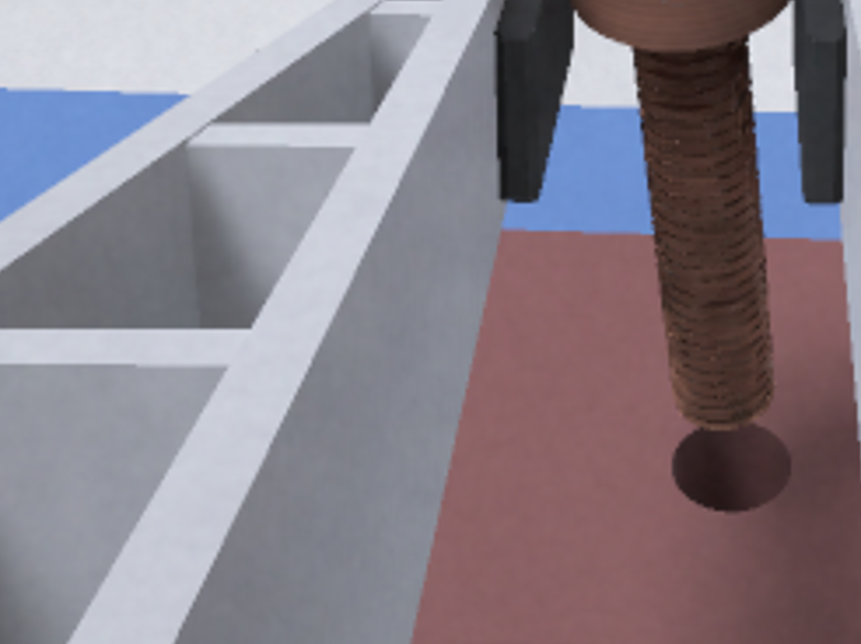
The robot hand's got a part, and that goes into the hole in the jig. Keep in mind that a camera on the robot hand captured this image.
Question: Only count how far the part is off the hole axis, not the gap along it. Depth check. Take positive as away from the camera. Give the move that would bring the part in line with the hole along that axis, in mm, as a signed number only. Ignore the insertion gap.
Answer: +2.9
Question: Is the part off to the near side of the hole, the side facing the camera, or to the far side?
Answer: near
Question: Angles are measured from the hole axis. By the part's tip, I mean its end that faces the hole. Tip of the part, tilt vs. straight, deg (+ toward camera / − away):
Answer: -1.7°
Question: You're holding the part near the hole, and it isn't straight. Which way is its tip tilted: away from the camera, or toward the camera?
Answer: away
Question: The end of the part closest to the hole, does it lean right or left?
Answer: It leans right.
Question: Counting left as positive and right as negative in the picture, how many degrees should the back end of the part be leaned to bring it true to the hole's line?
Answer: -4.0°
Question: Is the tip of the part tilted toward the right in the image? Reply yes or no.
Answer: yes
